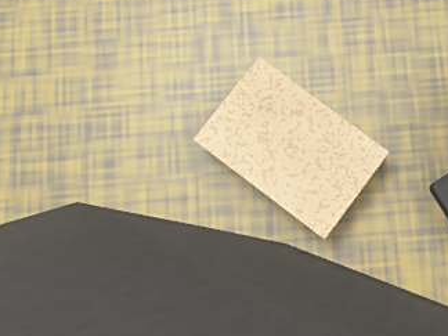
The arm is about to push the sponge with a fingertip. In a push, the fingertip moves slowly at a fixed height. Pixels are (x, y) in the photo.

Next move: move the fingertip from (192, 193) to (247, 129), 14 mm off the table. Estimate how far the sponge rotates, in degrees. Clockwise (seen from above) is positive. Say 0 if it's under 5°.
33
